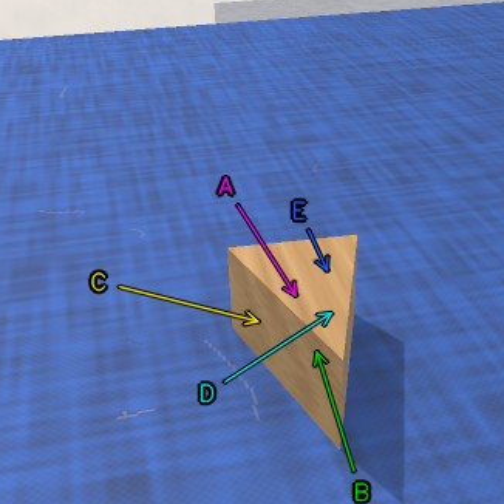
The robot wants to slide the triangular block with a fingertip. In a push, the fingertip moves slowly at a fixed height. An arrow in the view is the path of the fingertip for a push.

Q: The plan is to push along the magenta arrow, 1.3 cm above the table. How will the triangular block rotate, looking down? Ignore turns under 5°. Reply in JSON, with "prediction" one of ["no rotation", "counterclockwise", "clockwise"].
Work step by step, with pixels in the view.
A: The push goes from (237, 205) to (295, 295).
In the view, it goes mostly down.
The center of mass is at (307, 317).
The push's line passes through the center of mass.
Pushing down, through the center of mass, slides it with almost no turn.
Answer: {"prediction": "no rotation"}
